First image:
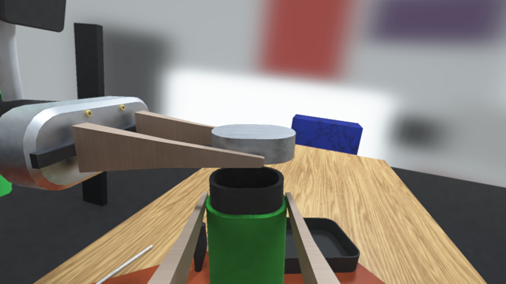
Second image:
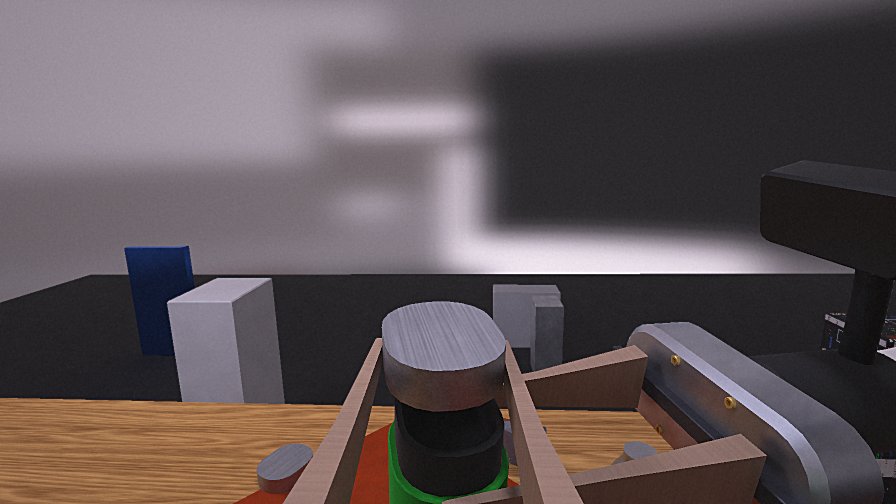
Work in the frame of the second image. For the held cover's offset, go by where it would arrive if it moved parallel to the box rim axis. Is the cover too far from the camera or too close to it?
Too far from the camera, by 4.0 mm.

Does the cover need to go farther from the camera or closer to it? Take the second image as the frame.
Closer to the camera, by 4.0 mm.

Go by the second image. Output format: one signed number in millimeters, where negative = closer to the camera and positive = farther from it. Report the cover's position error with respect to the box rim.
4.0

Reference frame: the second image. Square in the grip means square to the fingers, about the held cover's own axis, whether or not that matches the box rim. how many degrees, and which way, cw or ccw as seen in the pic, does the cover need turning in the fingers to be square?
13° cw

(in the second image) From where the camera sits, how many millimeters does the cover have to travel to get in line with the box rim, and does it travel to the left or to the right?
2.9 mm, to the right

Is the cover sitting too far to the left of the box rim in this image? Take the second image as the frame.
Yes
